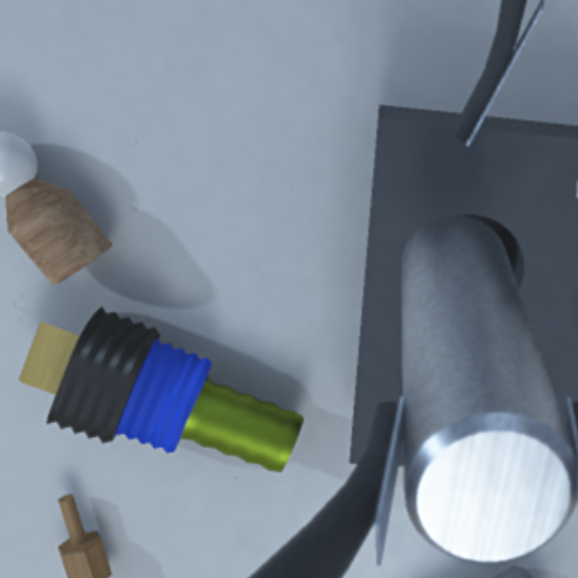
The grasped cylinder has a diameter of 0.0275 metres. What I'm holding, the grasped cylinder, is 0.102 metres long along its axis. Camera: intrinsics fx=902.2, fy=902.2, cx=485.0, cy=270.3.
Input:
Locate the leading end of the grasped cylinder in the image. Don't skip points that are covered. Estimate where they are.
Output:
(454, 263)
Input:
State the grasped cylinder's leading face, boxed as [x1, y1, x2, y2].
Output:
[408, 220, 499, 305]
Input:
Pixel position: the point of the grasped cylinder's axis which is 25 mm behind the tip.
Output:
(460, 301)
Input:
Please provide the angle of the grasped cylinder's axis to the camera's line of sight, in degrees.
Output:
21
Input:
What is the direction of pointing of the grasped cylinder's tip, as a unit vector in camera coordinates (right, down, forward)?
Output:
[-0.09, -0.36, 0.93]
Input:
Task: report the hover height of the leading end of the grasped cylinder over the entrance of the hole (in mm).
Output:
21.7
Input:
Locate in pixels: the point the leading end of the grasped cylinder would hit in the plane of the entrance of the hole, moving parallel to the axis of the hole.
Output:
(448, 242)
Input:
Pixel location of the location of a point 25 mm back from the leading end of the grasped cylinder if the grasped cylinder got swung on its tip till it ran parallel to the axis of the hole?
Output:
(462, 293)
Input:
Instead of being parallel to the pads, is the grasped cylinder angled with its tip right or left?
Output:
left
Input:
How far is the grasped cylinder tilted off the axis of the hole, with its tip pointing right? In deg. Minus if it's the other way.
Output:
2
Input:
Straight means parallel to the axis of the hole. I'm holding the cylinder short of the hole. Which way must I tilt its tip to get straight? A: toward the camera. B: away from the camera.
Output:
B
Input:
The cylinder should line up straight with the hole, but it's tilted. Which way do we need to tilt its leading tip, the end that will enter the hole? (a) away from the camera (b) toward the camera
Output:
a
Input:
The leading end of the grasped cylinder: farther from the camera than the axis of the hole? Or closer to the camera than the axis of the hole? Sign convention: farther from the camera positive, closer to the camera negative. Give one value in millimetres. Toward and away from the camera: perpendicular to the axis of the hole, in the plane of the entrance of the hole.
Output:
-9.3
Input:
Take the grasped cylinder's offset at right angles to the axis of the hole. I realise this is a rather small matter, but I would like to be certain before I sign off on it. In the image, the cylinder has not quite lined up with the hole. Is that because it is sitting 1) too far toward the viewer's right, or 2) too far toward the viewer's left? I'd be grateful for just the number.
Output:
2
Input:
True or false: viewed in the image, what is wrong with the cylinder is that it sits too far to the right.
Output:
False
